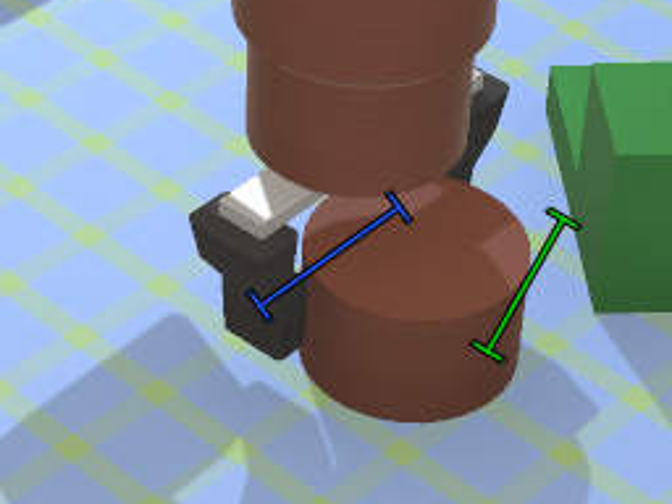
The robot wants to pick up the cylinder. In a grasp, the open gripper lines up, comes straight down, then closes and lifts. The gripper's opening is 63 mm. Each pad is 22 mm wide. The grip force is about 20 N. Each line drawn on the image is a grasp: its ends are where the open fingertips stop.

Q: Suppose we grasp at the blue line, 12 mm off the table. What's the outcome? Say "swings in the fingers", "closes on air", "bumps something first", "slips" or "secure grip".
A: slips
